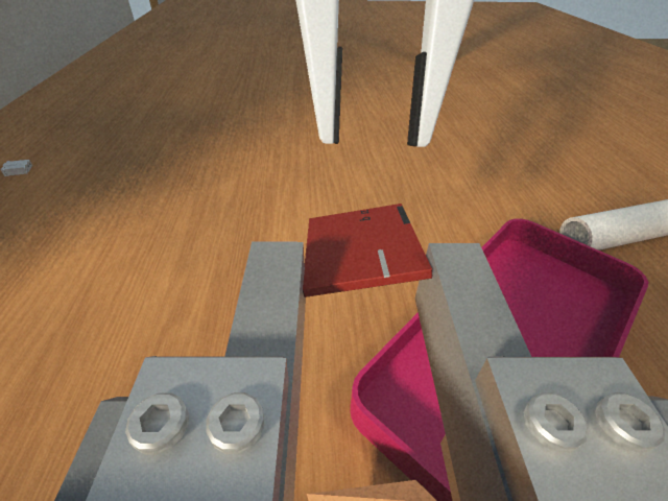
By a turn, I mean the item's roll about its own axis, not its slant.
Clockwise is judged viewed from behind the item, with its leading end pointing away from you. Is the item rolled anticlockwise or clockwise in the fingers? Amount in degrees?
Anticlockwise, 11°

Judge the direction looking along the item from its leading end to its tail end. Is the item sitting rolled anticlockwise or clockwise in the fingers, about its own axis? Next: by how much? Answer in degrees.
Clockwise, 11°

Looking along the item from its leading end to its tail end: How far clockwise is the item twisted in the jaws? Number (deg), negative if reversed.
11

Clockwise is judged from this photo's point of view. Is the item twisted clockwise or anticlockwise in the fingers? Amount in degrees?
Anticlockwise, 11°
